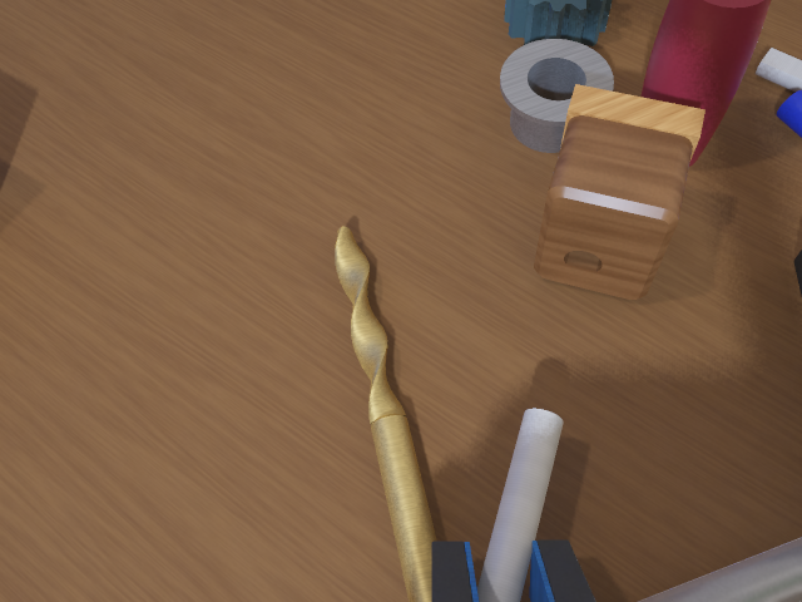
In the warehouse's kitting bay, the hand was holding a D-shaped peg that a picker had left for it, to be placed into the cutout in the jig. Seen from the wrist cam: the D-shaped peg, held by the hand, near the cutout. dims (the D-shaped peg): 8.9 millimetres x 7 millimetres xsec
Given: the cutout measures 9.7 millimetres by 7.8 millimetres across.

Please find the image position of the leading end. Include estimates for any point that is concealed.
[543, 417]
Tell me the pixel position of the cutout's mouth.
[582, 262]
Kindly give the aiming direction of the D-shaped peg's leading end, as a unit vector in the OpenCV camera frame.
[0.31, -0.83, 0.46]
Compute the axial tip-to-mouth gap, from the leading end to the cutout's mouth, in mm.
45.6 mm
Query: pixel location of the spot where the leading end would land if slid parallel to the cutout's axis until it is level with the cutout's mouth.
[585, 254]
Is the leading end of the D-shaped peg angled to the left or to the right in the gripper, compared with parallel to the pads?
right
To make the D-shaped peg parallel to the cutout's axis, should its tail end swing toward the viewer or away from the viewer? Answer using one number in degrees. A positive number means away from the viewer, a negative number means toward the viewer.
0
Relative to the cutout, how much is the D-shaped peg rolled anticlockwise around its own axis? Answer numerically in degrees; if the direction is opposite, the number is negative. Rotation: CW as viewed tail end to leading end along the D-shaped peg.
-1
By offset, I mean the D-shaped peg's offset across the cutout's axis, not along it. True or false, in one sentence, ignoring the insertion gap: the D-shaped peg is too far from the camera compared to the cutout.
False, it is not too far from the camera.
